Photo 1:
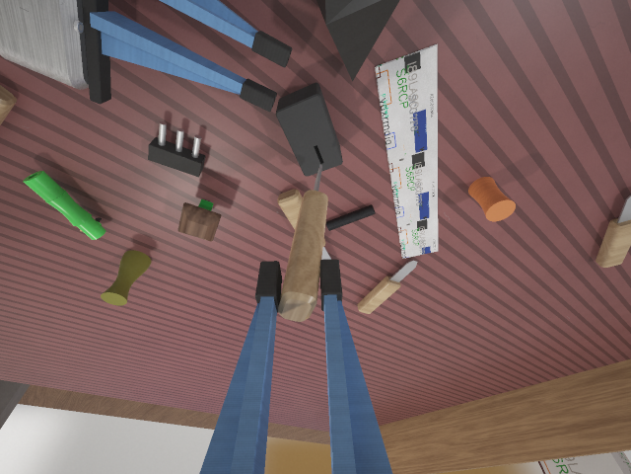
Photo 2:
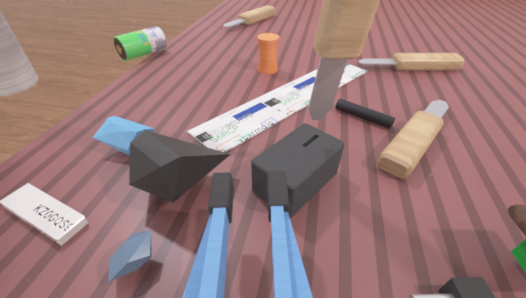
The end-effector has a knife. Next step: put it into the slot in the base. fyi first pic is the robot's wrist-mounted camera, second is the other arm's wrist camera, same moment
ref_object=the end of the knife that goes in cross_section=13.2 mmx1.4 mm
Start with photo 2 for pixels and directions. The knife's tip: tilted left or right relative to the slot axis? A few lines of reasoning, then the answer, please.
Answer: Tip at (316, 119)
50 mm back along its center line: (342, 29)
If it were straight, that would be at (332, 25)
The difference has a component of 10.8 px right
At about 2.36 px/mm, that's 10.8 / 2.36 = 4.6 mm
Its tail end leans asin(4.6 / 50) = 5° that way, so its tip points left
Final answer: left
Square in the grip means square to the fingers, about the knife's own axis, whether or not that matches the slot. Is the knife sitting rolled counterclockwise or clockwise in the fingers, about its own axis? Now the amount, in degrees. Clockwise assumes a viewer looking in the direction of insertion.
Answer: clockwise, 16 degrees
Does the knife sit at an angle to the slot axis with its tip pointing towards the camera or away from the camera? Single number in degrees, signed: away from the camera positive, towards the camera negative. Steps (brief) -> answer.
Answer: If it were straight, the knife would be seen about 56° from end-on
It's seen about 52° from end-on
Its tail end leans 56 - 52 = 4° towards the camera, so its tip points away from the camera
Final answer: 4
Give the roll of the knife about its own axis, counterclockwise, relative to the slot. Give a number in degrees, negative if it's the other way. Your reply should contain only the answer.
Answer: -36
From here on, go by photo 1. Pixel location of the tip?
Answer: (319, 167)
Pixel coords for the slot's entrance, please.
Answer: (319, 154)
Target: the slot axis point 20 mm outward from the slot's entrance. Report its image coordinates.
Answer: (319, 169)
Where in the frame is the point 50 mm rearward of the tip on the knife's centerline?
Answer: (311, 215)
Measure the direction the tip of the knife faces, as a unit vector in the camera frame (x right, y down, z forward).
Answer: [0.10, -0.71, 0.69]
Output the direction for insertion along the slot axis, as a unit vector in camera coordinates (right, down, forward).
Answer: [-0.02, -0.70, 0.71]
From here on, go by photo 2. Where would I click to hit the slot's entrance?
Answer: (310, 140)
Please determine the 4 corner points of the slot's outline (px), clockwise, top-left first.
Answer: (301, 145), (315, 134), (319, 136), (305, 147)
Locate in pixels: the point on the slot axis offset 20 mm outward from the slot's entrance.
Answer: (315, 111)
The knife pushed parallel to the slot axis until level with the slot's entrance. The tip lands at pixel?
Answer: (313, 139)
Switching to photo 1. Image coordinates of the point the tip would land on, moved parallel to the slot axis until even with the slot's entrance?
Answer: (319, 157)
